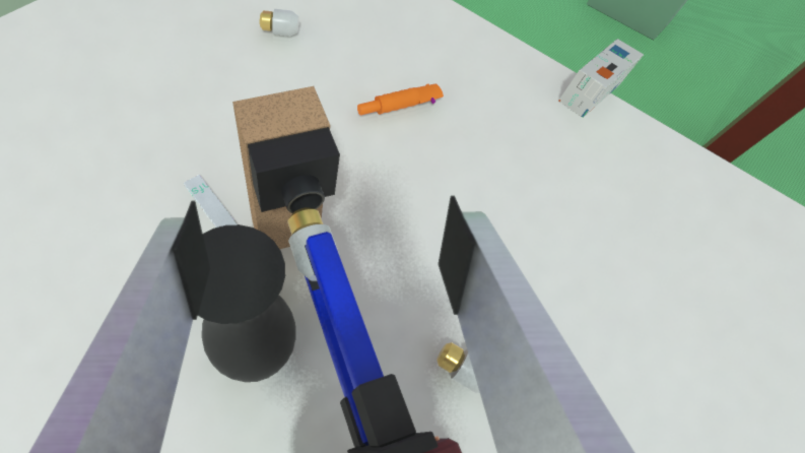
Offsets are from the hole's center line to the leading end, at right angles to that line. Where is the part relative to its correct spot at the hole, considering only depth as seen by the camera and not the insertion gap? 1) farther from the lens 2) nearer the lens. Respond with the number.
1

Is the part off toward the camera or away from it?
away

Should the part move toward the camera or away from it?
toward

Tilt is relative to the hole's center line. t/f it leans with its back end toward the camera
false

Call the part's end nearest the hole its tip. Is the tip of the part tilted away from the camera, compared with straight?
No

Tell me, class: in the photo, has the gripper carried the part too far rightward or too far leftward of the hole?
It has carried it too far leftward.

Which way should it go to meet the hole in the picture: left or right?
Right
